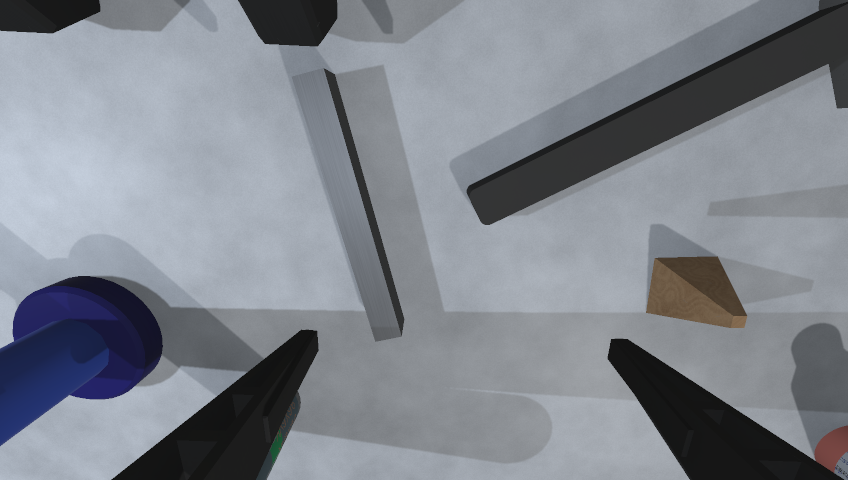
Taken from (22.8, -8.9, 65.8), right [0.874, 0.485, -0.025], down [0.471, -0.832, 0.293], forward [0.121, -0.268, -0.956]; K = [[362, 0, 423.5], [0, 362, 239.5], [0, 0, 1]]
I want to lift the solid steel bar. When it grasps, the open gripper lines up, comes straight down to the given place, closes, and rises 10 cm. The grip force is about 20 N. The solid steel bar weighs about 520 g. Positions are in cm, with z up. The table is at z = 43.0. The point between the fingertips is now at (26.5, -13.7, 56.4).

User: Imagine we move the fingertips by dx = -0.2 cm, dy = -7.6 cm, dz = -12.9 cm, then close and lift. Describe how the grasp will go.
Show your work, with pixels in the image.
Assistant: Open fingertips: (327, 317) and (451, 321)
Their height above the table: 0.6 cm
Way in: clear.
The fingers overlap it by 1.7 cm from their tips.
Width at the pads: 1.9 cm
Once gripped, the pads press on it about 5° from head-on.
Weight: about 520 g
Center of mass: (356, 215), 7.8 cm horizontally from the middle of where it's gripped
That's more twist than the pads can resist.
Answer: It swings in the fingers, since they grip too far from its center of mass.

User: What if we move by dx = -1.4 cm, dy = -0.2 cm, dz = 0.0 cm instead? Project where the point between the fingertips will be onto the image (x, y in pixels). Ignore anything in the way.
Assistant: (419, 328)

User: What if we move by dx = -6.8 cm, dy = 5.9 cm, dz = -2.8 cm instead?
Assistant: (363, 46)
